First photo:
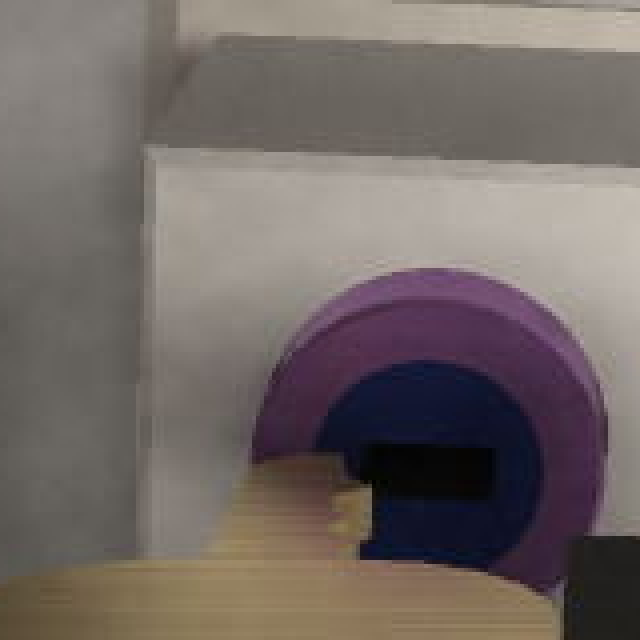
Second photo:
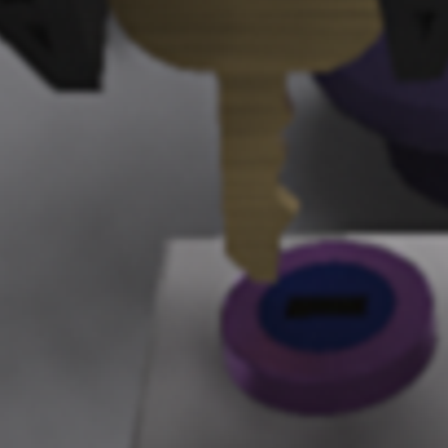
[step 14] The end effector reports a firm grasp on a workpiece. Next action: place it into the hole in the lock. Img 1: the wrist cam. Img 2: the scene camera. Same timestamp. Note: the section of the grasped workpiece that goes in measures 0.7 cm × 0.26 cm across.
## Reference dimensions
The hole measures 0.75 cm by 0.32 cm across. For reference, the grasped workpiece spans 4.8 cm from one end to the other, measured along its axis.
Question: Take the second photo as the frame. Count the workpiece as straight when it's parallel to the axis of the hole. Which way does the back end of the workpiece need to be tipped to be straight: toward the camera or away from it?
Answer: The back end needs to be tipped toward the camera.
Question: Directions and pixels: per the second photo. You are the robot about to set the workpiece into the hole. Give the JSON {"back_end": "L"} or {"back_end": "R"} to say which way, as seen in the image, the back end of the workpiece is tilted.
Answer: {"back_end": "R"}
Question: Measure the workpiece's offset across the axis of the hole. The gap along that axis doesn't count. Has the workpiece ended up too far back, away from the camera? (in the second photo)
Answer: Yes
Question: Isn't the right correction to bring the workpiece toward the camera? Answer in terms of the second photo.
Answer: Yes
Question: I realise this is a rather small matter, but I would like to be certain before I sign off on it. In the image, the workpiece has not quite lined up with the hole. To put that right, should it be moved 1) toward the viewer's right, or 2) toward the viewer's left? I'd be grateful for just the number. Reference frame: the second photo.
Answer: 1
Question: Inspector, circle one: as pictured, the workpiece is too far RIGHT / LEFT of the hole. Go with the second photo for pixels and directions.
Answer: Left
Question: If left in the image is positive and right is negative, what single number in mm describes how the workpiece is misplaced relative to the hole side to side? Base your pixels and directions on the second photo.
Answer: +5 mm
